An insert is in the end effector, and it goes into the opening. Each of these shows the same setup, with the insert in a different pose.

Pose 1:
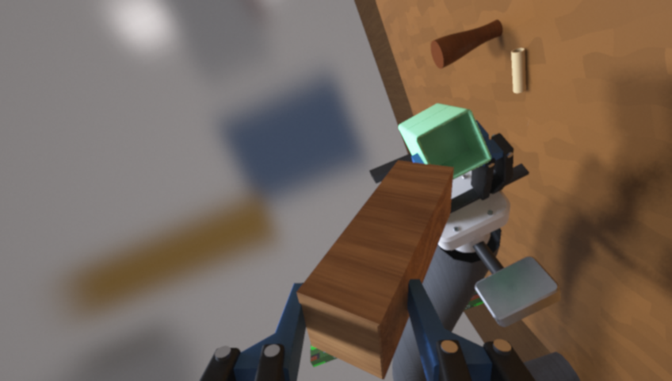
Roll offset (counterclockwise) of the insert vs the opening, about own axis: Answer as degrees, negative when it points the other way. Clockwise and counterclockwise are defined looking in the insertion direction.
-26.4
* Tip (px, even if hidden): (424, 186)
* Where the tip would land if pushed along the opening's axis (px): (416, 177)
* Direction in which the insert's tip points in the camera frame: [0.48, -0.51, 0.71]
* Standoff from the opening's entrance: 21.8 mm

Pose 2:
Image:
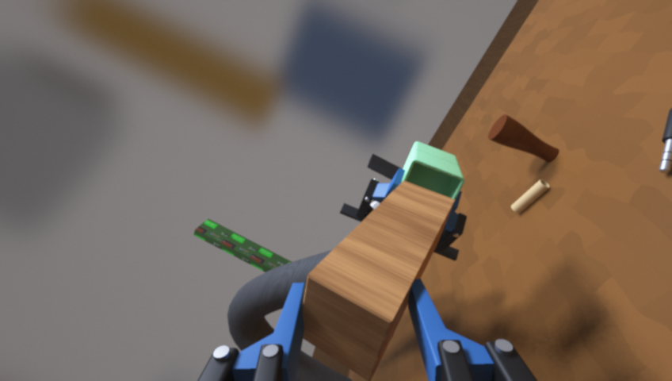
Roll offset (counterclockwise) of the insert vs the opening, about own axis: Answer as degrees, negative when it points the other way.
6.6
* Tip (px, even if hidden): (421, 211)
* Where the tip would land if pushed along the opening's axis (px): (421, 195)
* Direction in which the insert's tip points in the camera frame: [0.49, -0.33, 0.81]
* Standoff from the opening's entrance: 31.2 mm

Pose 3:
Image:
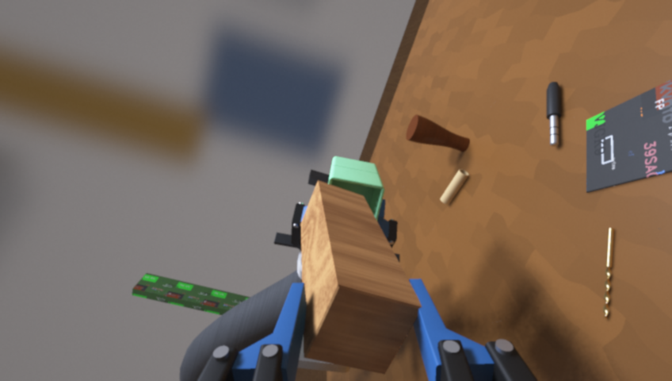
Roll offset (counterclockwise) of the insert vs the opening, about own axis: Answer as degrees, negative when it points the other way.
-11.1
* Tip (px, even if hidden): (331, 209)
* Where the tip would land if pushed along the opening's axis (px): (332, 205)
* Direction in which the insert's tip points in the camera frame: [-0.11, -0.35, 0.93]
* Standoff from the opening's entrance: 8.0 mm

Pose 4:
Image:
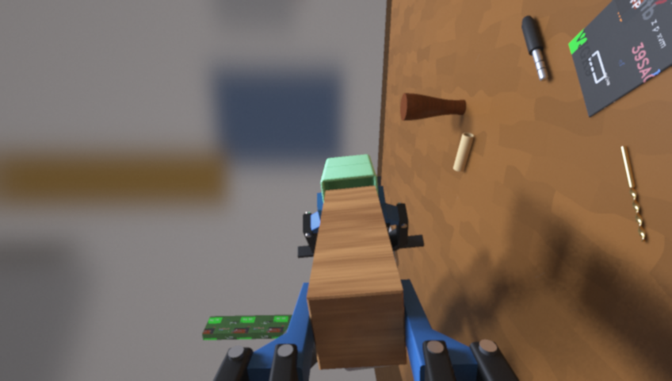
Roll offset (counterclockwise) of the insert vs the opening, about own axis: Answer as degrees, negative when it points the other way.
0.1
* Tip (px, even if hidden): (352, 210)
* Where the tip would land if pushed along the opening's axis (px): (352, 205)
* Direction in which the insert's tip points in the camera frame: [0.03, -0.34, 0.94]
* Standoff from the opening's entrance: 8.8 mm
